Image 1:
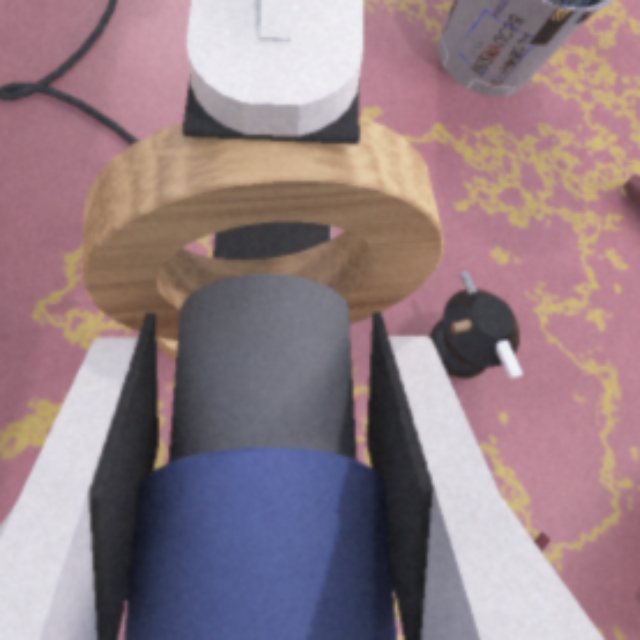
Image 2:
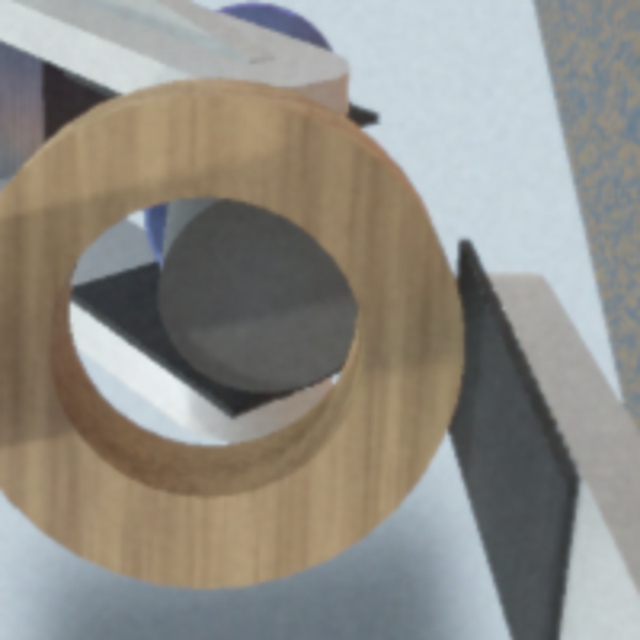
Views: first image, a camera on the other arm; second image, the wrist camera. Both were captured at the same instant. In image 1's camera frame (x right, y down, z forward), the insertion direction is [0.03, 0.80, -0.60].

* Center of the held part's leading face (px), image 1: (268, 276)
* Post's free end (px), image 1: (264, 316)
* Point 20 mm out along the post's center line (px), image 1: (266, 177)
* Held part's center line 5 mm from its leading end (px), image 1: (264, 237)
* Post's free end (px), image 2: (269, 292)
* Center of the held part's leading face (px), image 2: (214, 309)
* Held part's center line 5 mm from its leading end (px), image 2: (210, 332)
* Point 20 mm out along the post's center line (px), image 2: (279, 420)
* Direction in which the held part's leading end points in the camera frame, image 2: [-0.02, -0.13, 0.99]
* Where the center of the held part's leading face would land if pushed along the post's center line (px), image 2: (214, 295)
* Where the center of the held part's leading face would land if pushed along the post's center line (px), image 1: (268, 296)
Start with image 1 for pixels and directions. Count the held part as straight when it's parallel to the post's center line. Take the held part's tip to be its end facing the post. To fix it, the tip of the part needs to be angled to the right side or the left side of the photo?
It needs to be angled to the left side.
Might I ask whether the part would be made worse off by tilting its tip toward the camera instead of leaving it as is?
No
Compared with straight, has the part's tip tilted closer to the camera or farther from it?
Farther from the camera.
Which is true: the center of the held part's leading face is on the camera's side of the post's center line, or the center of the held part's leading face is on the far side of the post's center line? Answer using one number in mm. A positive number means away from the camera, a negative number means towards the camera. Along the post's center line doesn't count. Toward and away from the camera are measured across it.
-5
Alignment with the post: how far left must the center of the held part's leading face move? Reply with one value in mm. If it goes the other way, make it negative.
0
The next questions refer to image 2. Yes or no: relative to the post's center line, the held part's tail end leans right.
No
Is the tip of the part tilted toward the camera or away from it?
away
